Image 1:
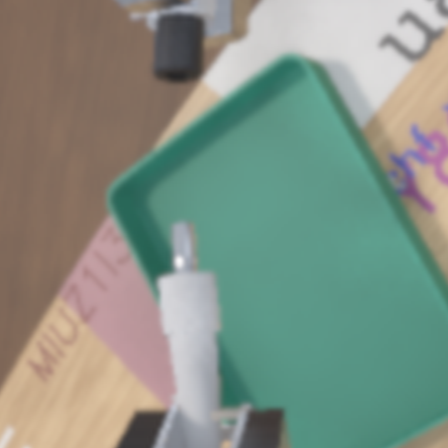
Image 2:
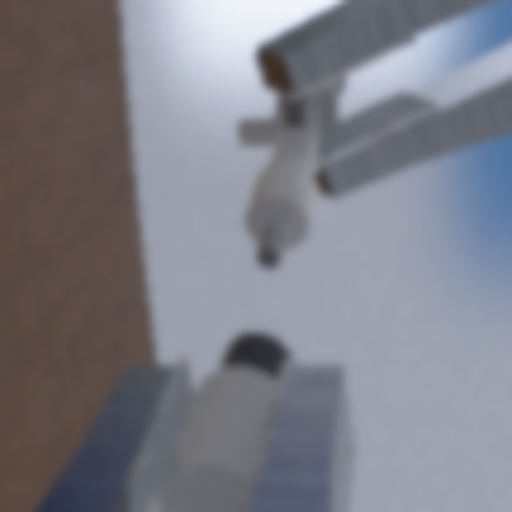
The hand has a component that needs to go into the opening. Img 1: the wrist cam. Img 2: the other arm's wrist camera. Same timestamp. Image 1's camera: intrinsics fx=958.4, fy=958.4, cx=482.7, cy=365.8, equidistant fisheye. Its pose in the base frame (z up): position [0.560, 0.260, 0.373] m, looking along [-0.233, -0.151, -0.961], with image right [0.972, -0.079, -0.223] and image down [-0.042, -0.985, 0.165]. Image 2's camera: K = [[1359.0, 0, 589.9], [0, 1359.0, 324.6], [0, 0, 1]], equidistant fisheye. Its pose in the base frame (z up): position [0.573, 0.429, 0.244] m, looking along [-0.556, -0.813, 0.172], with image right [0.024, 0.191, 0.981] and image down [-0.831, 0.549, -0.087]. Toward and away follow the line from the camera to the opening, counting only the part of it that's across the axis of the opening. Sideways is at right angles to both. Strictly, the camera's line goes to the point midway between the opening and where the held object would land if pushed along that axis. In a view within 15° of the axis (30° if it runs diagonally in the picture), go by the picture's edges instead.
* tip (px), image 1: (182, 224)
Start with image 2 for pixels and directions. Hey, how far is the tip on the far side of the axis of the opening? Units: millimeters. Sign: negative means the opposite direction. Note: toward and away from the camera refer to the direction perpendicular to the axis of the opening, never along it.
2.3
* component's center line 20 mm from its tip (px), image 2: (287, 183)
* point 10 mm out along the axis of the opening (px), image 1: (175, 132)
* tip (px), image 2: (268, 258)
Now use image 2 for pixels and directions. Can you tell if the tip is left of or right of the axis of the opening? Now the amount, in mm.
3.4 mm left
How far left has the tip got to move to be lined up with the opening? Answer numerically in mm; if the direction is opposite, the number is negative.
-3.4
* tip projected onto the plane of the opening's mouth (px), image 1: (186, 83)
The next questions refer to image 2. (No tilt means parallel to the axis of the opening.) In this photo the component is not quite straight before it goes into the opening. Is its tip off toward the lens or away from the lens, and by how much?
Away from the lens, 3°
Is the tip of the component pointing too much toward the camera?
No
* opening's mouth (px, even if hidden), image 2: (259, 358)
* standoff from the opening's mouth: 25.0 mm
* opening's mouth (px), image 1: (177, 75)
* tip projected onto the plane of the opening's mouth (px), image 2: (229, 362)
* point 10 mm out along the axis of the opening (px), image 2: (275, 314)
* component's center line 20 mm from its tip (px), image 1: (193, 343)
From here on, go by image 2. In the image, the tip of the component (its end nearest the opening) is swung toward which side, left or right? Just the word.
right
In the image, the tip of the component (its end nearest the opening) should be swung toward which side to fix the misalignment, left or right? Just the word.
left
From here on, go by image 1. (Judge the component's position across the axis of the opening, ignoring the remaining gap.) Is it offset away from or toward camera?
Away
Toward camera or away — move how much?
3.8 mm toward the camera.
